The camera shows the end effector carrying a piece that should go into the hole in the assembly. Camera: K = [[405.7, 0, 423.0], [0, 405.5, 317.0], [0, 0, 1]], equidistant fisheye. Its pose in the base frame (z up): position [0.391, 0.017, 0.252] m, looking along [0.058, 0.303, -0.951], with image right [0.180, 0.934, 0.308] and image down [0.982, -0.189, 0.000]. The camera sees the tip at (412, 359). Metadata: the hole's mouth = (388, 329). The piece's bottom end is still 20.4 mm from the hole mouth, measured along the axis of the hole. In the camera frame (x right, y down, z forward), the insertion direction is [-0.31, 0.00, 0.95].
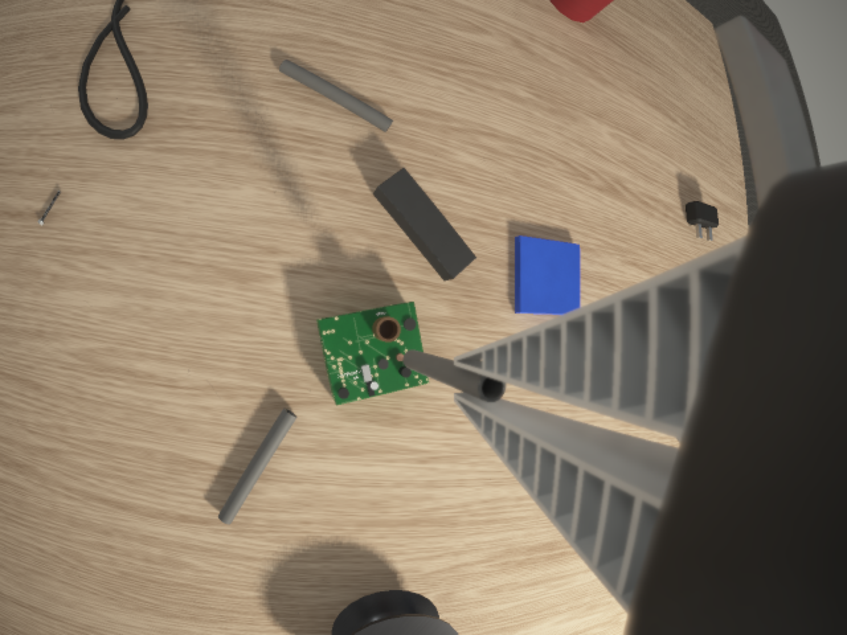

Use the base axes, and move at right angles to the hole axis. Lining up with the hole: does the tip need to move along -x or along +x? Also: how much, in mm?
16.0 mm -x
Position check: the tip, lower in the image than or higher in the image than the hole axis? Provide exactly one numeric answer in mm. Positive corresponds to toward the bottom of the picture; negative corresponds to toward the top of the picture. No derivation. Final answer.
14.8
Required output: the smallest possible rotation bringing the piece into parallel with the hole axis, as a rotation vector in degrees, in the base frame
[0, 0, 0]
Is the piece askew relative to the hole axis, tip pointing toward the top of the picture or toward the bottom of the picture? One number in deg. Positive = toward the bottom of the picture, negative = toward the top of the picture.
0
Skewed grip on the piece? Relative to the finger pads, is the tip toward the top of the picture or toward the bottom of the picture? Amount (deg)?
0°
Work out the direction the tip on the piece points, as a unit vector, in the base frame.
[0.00, 0.00, -1.00]
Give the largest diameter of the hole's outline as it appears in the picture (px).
19
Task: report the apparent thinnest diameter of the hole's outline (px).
19
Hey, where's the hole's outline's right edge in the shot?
(397, 329)
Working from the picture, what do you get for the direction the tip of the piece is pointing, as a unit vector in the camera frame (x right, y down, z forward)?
[-0.31, 0.00, 0.95]
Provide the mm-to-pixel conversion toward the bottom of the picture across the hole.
1.8
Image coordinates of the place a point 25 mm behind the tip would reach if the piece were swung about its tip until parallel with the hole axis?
(427, 364)
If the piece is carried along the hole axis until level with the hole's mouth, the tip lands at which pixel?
(402, 355)
